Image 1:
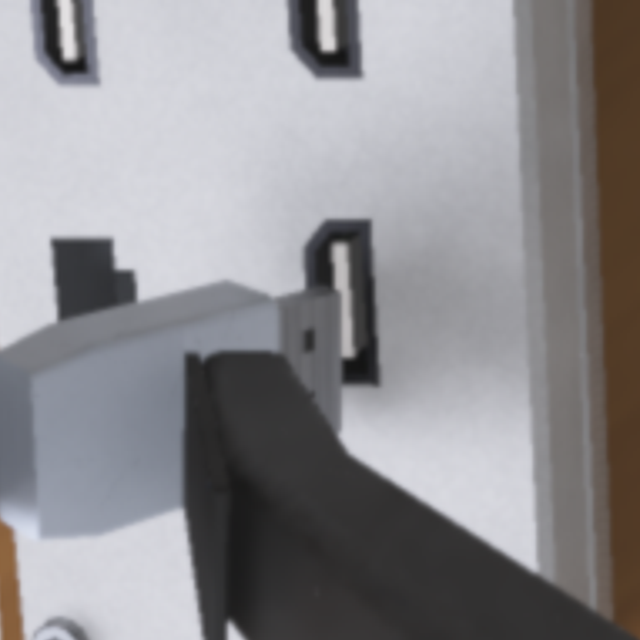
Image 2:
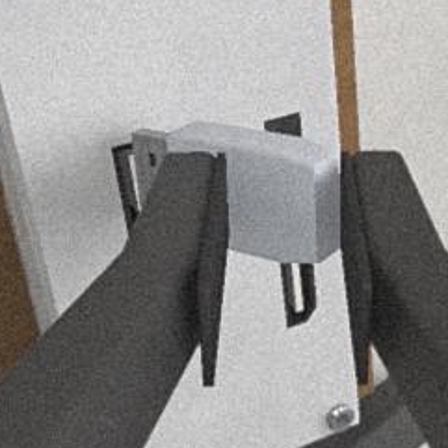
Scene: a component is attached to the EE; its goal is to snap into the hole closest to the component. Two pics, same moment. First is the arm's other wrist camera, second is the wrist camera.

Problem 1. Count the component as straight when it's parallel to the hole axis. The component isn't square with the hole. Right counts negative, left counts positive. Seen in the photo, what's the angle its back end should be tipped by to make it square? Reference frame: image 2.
31°

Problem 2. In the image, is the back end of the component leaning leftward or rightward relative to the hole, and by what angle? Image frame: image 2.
Rightward, 31°

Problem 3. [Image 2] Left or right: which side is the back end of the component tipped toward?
Right

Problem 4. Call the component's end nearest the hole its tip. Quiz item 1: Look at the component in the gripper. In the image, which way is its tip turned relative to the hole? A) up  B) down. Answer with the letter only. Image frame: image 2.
B

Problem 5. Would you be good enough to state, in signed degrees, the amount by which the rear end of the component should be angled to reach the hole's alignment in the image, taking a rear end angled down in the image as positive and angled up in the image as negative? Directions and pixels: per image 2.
+3°

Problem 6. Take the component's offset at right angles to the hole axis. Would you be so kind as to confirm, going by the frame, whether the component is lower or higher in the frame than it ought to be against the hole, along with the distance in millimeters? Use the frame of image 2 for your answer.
Higher, 4 mm

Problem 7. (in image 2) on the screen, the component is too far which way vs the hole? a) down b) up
b

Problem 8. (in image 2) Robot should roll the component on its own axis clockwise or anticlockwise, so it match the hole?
anticlockwise
